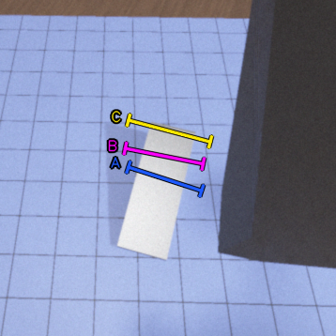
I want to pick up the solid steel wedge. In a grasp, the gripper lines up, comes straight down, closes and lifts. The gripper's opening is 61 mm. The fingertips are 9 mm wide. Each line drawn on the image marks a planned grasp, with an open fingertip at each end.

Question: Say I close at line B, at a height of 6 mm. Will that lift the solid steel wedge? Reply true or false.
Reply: true
